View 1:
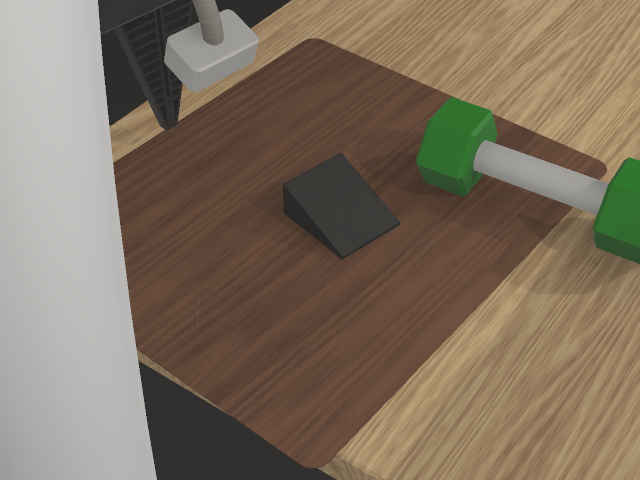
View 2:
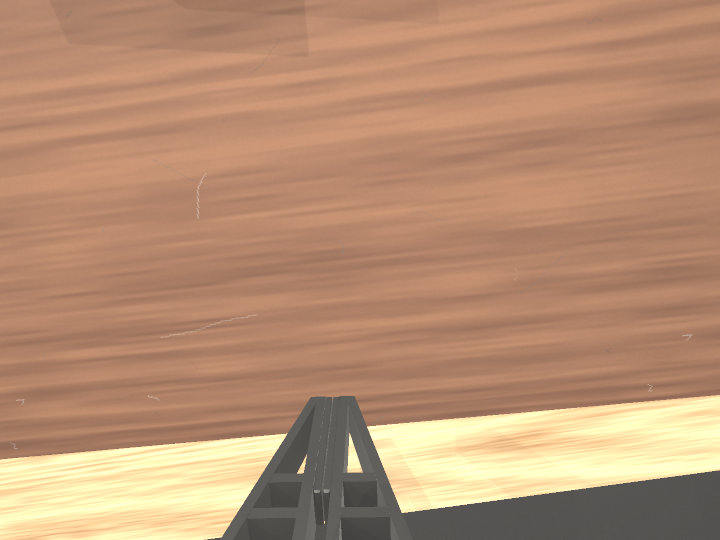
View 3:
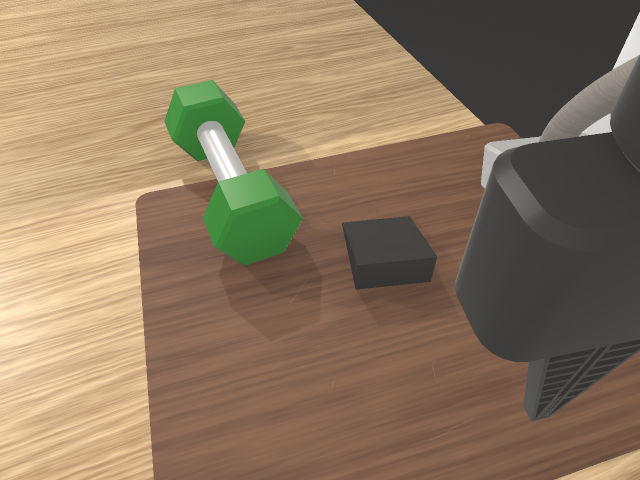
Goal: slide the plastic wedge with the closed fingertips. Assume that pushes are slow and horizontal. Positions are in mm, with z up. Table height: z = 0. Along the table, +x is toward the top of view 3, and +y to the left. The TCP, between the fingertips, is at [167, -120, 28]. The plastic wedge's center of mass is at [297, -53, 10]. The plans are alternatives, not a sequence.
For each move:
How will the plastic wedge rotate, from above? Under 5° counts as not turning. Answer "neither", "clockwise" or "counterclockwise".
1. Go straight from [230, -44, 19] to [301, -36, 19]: clockwise
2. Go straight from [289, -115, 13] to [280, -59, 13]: clockwise
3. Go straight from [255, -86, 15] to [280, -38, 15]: clockwise
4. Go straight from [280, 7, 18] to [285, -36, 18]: counterclockwise
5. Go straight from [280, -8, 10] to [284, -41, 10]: counterclockwise
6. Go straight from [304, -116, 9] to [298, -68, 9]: neither
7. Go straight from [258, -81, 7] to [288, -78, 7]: counterclockwise
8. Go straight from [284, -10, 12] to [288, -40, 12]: counterclockwise
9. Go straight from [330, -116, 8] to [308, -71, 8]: neither
